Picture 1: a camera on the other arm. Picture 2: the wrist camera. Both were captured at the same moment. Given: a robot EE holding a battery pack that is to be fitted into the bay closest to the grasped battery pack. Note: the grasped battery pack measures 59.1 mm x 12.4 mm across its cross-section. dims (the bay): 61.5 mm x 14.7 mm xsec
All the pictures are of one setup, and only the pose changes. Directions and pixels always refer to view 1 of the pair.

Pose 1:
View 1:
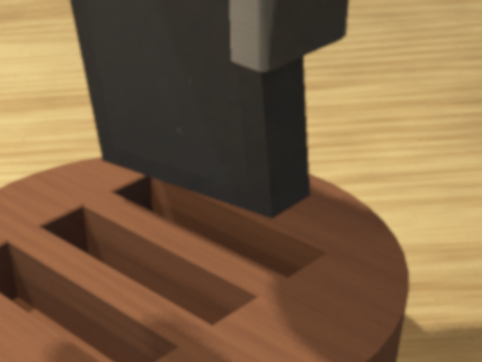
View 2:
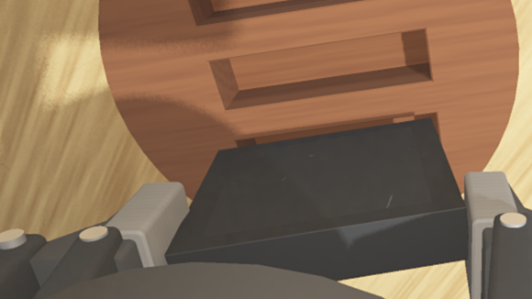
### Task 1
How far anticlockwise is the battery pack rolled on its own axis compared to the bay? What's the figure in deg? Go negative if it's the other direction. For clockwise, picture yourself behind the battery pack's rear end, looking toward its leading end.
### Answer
-1.4
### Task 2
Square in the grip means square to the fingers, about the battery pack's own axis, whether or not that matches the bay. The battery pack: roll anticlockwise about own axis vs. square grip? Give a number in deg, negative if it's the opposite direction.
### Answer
+5.1
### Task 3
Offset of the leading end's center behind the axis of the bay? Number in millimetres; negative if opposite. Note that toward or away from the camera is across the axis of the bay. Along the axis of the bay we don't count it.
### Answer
-4.0
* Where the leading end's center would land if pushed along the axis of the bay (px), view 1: (198, 227)
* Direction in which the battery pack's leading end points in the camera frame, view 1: [0.17, 0.79, 0.59]

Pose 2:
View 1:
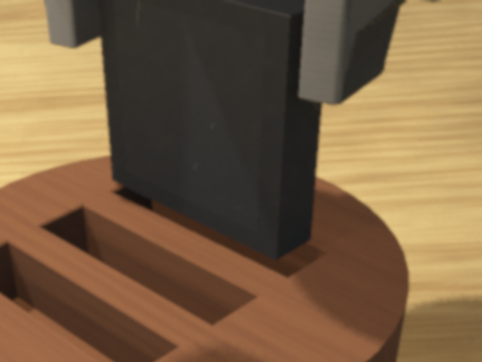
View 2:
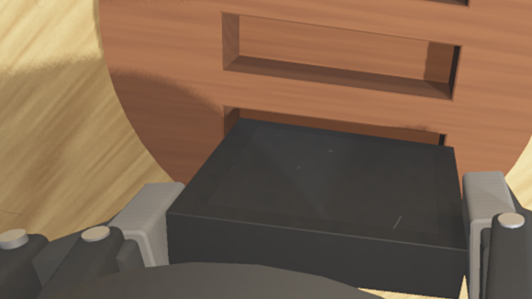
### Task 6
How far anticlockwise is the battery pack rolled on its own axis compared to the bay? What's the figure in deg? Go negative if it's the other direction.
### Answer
-0.8
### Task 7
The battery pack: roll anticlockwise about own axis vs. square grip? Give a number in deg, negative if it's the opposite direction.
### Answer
-10.6
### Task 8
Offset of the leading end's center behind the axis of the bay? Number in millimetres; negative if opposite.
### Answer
+3.4
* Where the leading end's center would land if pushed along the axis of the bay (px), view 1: (204, 212)
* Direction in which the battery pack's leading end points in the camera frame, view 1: [0.06, 0.78, 0.63]

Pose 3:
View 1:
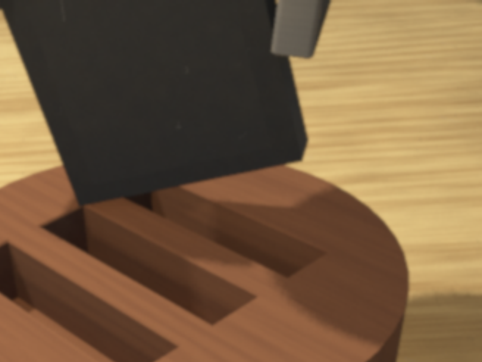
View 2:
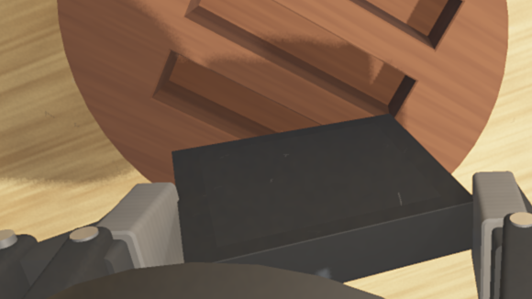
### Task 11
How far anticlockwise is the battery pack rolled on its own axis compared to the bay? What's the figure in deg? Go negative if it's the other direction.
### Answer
+32.5
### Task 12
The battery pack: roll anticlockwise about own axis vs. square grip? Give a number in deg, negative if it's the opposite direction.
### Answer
-0.6
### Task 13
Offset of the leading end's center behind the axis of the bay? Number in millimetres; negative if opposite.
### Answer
+5.5
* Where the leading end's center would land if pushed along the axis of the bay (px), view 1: (190, 208)
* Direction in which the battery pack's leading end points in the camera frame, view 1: [0.32, 0.80, 0.50]

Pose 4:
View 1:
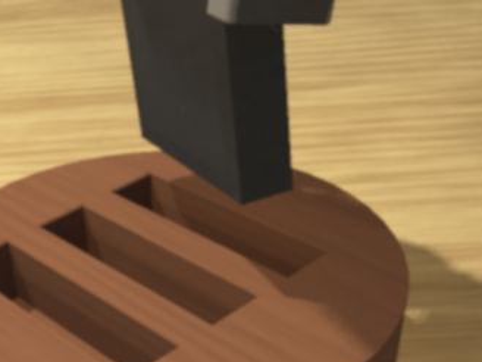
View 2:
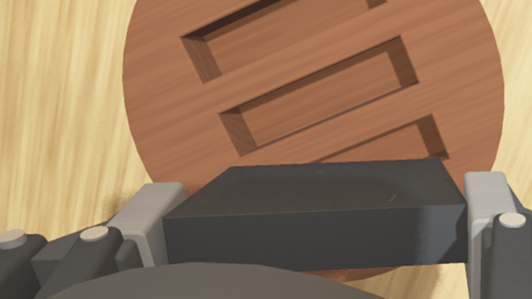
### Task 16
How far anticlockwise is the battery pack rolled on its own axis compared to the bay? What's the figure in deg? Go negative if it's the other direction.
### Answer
-20.7
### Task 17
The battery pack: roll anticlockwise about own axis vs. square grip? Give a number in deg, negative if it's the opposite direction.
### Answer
-0.4
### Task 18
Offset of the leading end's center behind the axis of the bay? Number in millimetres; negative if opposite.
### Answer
-0.7
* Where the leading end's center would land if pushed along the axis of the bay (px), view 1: (209, 220)
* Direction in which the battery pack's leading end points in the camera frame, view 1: [0.16, 0.84, 0.53]

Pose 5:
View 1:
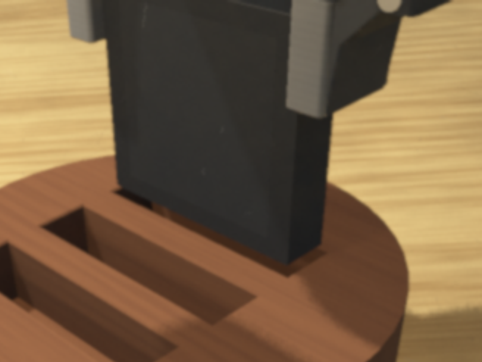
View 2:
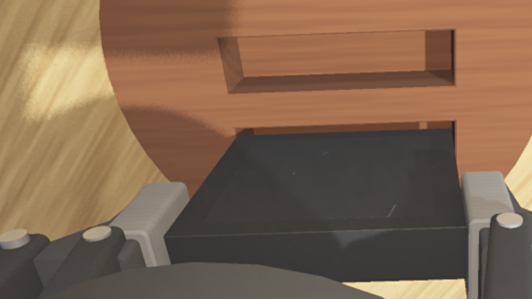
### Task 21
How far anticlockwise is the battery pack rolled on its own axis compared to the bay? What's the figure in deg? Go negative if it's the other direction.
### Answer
0.0
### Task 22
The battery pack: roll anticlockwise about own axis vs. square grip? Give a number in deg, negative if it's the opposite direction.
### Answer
0.0
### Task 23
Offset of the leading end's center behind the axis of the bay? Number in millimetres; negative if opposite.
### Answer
0.0
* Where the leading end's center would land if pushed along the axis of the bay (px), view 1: (211, 219)
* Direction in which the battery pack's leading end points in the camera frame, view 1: [0.06, 0.78, 0.63]
